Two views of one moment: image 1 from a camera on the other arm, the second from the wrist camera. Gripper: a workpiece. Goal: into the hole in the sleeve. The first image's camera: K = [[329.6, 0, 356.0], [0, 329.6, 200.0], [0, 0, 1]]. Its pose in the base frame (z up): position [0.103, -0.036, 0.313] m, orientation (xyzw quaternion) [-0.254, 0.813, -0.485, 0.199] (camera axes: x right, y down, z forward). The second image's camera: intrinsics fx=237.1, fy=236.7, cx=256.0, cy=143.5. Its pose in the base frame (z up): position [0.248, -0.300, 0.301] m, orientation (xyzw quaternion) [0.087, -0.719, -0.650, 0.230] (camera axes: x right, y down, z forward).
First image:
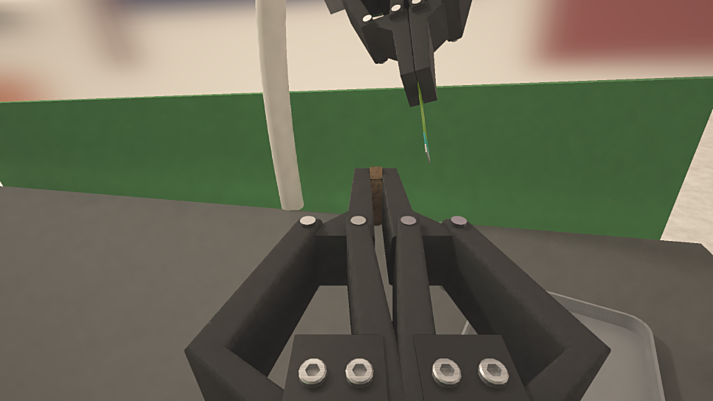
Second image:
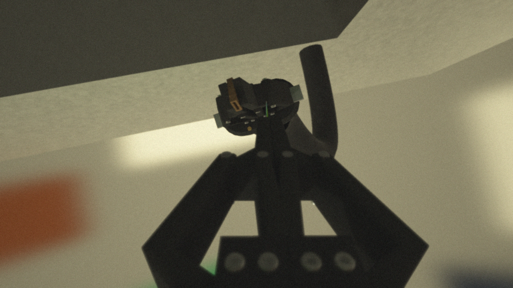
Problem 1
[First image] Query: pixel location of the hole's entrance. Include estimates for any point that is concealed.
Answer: x=375, y=167

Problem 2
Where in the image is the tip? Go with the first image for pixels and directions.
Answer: x=428, y=158

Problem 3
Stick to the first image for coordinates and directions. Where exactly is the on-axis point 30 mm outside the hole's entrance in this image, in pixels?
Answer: x=375, y=96

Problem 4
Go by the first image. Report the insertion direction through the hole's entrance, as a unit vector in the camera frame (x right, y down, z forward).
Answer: [0.00, 1.00, 0.01]

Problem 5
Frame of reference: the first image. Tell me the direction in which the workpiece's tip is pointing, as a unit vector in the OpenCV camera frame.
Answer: [-0.01, 0.87, -0.49]

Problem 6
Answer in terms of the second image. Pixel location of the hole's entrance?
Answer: x=236, y=106

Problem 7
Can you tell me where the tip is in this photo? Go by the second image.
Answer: x=266, y=106

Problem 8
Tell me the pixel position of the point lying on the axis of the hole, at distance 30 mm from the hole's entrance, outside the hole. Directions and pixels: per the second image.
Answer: x=242, y=140

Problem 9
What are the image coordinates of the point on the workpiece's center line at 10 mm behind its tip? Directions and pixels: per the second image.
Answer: x=266, y=111

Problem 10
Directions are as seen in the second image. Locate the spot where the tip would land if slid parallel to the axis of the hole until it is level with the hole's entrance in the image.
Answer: x=265, y=102

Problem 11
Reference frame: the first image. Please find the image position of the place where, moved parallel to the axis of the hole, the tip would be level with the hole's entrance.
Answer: x=428, y=166

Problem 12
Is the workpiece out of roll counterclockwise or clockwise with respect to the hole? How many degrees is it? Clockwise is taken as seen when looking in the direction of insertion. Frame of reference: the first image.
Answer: 21° clockwise

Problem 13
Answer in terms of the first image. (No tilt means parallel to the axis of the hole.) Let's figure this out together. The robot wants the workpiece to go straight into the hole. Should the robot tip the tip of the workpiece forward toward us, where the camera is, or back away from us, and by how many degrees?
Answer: Back away from us, 30 degrees.

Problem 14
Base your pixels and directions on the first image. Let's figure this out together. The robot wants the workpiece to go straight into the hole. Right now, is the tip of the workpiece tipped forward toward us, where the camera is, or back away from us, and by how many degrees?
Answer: Forward toward us, 30 degrees.

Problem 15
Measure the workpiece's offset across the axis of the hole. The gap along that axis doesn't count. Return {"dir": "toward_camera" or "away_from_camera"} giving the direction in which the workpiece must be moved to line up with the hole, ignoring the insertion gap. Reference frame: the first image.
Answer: {"dir": "away_from_camera"}

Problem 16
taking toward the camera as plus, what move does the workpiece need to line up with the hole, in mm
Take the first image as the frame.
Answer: -4.9 mm

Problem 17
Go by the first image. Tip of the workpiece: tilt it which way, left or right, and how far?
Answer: 3° to the left

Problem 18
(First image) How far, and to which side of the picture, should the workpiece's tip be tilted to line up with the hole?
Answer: 3° to the left

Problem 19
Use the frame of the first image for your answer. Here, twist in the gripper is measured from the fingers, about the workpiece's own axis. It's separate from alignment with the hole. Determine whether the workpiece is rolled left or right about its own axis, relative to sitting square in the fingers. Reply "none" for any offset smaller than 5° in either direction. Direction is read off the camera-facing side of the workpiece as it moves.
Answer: none
